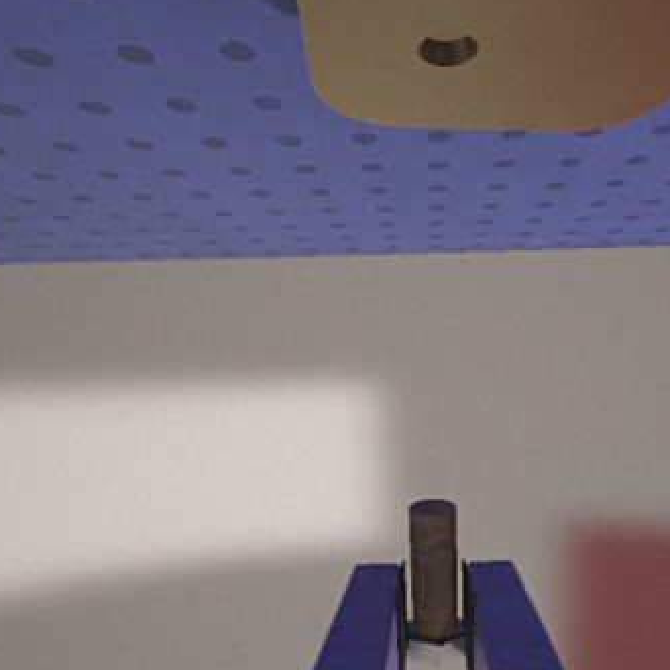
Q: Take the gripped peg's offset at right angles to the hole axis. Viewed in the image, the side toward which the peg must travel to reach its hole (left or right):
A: Right
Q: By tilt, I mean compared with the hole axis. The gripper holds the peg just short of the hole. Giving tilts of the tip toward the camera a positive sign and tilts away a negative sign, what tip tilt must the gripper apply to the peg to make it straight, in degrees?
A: -5.4°
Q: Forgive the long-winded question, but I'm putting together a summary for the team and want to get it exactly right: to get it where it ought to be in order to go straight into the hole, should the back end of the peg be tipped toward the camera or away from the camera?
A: Toward
